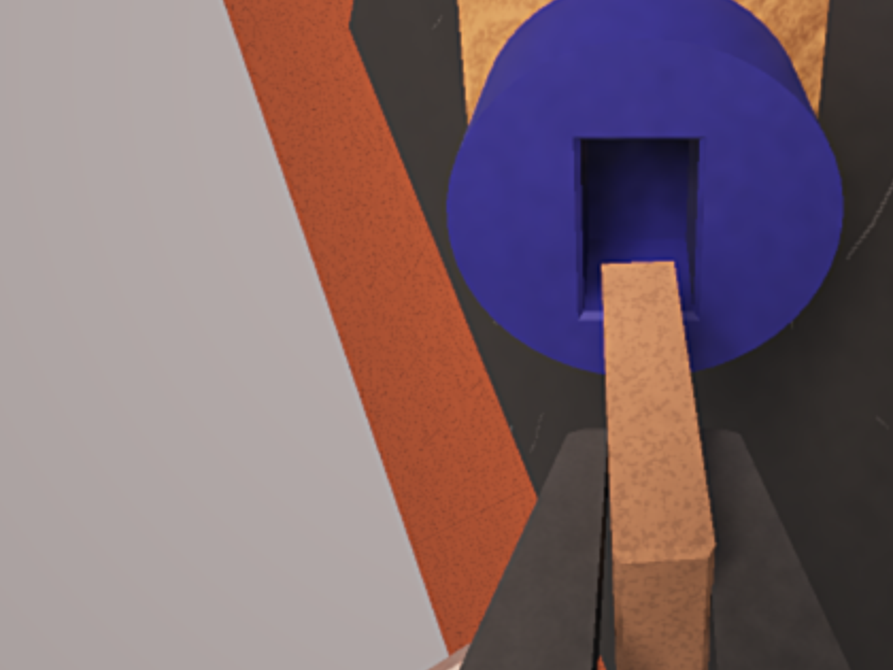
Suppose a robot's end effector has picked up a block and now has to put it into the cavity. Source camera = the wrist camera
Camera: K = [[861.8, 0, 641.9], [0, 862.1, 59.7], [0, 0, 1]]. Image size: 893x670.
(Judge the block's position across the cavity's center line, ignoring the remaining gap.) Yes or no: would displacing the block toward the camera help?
Yes
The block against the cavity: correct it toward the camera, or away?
toward the camera
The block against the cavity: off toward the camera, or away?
away
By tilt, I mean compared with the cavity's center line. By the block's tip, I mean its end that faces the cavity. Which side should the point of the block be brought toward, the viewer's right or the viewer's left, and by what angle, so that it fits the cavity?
The viewer's right, 3°
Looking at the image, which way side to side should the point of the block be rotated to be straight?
Right
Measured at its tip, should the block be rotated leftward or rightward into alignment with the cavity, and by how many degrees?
Rightward, 3°
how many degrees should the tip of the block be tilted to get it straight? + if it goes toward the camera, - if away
-5°
